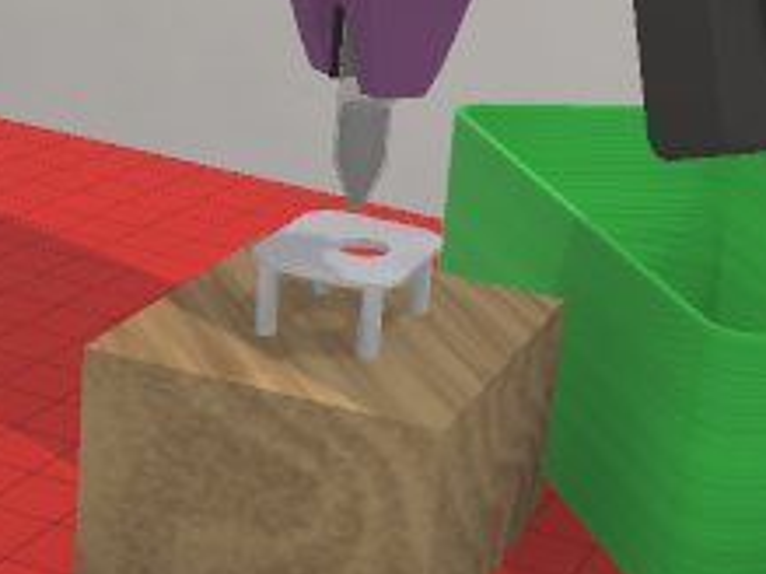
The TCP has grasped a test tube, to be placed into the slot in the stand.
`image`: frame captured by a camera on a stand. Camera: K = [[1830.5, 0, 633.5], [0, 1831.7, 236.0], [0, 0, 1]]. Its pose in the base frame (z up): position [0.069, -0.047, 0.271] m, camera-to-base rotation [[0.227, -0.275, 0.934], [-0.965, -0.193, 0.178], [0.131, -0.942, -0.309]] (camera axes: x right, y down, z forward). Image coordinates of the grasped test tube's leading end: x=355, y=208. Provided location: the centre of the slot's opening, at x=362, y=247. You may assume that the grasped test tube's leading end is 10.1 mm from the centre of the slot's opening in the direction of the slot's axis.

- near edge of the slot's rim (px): x=361, y=256
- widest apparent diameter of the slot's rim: 56 px
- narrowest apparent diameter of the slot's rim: 18 px
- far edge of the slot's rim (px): x=363, y=238
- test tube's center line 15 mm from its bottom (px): x=360, y=149
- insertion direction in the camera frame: [-0.13, 0.94, 0.31]
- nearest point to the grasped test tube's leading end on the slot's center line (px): x=366, y=207
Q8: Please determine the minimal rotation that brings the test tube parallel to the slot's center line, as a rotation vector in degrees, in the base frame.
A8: [0, 1, 0]
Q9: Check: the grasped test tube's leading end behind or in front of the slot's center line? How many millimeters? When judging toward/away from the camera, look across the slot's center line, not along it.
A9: Can't tell exactly from this view: probably between 9.0 mm in front and 3.0 mm behind. A closer look or another angle would help.
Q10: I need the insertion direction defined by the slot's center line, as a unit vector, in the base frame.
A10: [0.00, 0.00, -1.00]
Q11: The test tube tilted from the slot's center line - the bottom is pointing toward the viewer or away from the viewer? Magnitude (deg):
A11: 1° away
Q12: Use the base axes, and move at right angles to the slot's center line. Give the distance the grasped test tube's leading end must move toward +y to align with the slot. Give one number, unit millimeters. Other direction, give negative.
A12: -1.9
